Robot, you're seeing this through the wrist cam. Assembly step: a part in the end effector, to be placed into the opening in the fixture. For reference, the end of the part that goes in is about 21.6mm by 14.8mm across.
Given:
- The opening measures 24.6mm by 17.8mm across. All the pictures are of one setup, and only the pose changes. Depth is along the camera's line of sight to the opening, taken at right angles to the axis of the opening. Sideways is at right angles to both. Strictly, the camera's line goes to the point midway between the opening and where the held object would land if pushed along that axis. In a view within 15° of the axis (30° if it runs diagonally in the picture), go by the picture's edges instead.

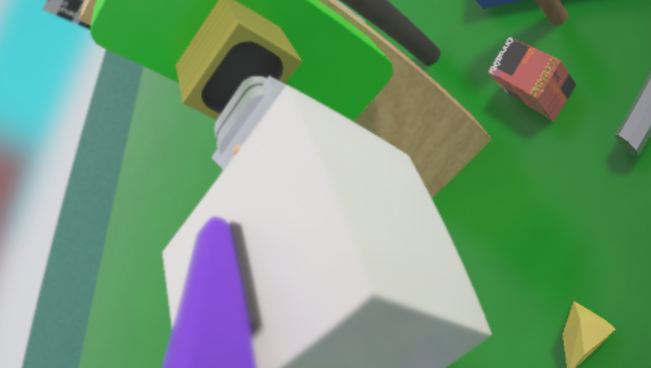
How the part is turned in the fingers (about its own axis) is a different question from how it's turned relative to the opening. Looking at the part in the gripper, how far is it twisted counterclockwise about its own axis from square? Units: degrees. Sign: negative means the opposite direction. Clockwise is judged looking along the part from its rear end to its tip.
0
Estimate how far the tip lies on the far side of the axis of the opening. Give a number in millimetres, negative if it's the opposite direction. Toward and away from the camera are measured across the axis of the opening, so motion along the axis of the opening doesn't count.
2.2
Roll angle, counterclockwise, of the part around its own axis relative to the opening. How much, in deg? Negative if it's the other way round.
3
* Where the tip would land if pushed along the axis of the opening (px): (242, 88)

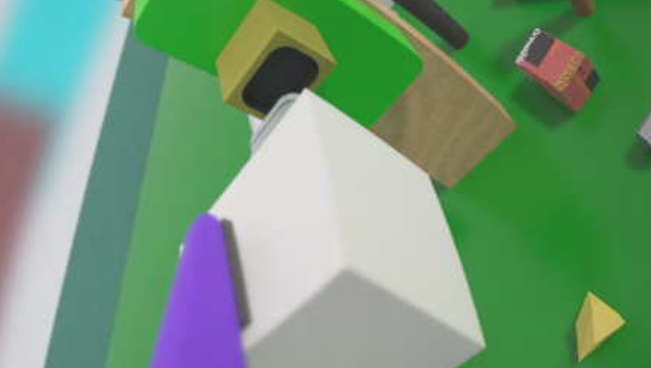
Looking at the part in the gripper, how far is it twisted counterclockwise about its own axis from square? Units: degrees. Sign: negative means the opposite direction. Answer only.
0
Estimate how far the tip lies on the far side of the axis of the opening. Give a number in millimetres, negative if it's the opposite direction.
2.1
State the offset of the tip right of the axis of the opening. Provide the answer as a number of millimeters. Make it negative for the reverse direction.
-2.4
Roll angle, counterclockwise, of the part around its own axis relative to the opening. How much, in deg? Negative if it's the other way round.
0
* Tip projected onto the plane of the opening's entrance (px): (274, 90)

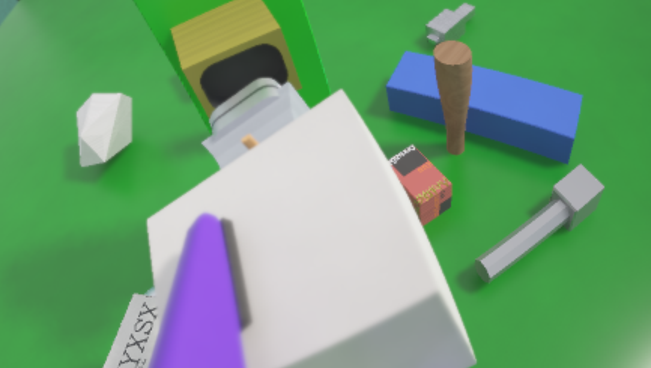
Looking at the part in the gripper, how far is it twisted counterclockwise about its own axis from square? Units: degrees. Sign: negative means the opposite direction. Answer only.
-21
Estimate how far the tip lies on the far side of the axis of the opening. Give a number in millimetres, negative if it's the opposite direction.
2.1
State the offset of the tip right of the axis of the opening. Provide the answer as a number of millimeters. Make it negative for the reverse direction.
-2.1
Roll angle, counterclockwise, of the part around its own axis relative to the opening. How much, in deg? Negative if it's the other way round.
15
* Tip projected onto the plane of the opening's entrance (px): (240, 86)

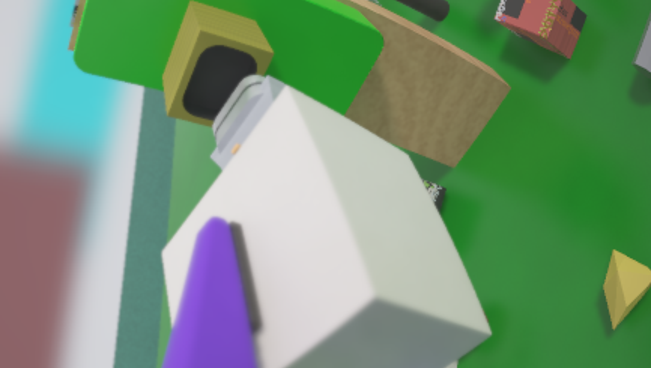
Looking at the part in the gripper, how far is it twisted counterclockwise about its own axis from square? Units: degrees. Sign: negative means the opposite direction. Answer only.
0
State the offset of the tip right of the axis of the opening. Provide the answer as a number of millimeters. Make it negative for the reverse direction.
5.7
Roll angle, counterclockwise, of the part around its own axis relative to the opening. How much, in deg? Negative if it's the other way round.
-9
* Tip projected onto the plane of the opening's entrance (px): (240, 85)

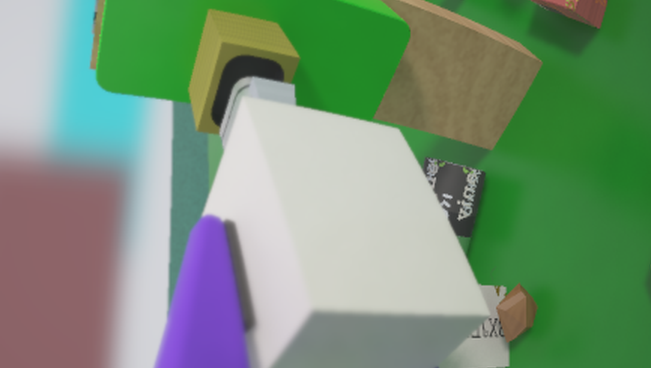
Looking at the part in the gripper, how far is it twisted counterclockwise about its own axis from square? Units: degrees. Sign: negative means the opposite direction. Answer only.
16
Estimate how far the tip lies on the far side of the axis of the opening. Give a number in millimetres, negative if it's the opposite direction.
0.5
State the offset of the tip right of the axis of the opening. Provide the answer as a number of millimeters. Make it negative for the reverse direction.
-0.4
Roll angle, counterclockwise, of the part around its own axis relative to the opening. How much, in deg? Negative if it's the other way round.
0
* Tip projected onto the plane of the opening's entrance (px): (246, 97)

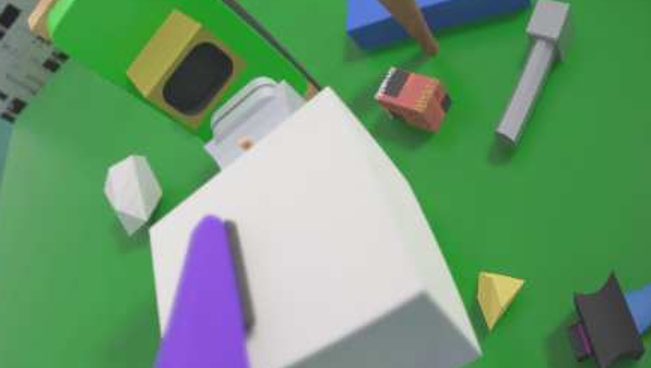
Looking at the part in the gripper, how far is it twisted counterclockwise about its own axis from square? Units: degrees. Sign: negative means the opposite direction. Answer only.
-16
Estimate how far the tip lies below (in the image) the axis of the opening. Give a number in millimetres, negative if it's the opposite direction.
-2.6
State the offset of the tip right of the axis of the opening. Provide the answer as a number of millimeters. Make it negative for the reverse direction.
2.0
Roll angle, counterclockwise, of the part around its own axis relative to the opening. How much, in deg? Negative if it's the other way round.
-2
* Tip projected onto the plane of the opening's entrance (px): (204, 72)
